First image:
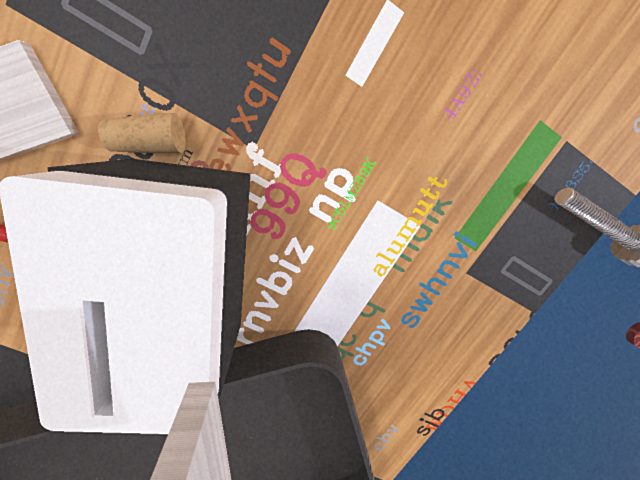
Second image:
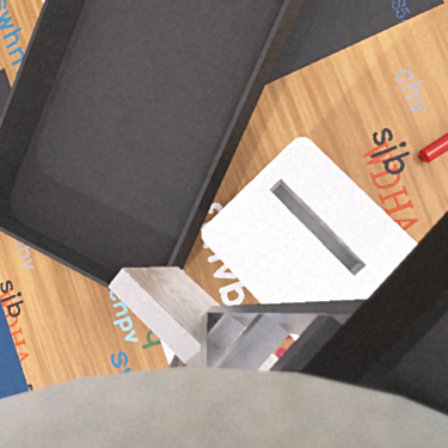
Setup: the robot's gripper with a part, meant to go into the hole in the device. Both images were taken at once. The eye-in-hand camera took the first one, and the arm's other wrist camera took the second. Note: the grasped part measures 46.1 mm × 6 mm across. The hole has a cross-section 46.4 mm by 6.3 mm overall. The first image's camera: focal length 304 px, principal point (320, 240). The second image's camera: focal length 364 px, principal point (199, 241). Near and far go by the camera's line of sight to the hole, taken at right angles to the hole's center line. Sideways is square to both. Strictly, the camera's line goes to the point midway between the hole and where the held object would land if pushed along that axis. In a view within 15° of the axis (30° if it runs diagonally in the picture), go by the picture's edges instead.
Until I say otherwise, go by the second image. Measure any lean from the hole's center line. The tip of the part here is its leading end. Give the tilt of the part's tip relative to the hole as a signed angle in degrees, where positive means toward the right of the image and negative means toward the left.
+3.8°
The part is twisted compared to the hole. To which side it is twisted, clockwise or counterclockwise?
Counterclockwise
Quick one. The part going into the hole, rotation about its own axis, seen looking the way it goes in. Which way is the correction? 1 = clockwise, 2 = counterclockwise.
1
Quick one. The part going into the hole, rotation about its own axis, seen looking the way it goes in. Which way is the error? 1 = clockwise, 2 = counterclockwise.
2
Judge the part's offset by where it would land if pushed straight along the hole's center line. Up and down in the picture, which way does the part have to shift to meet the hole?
Up
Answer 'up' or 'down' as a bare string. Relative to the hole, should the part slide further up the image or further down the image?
up
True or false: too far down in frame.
True
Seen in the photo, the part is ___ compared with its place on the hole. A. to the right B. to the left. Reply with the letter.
B
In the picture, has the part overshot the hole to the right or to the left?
It has overshot to the left.
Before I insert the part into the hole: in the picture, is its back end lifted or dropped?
Lifted
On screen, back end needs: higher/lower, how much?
Lower, 3.9°
